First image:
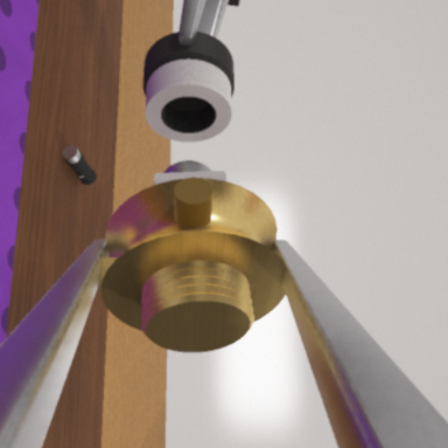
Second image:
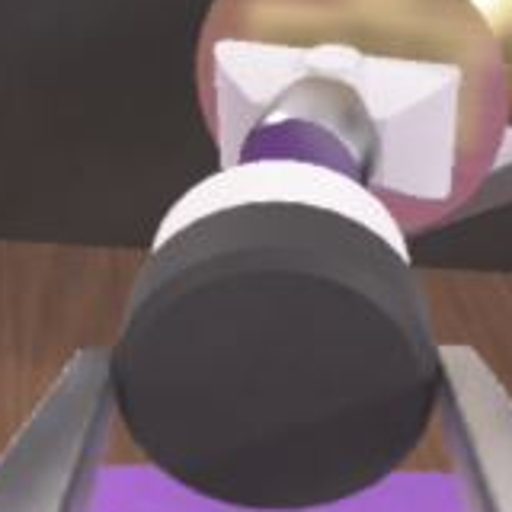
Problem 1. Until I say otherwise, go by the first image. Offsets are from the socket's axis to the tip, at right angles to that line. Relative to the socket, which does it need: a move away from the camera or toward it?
away

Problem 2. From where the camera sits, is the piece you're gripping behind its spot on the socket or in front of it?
In front

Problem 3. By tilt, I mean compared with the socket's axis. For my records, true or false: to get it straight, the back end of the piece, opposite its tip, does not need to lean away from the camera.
False

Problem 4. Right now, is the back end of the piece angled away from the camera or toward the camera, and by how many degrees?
Toward the camera, 16 degrees

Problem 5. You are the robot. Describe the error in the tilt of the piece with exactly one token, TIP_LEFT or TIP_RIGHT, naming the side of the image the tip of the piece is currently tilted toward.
TIP_LEFT

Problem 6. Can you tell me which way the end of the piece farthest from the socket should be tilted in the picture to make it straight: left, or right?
Left

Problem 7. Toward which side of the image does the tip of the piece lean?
Left
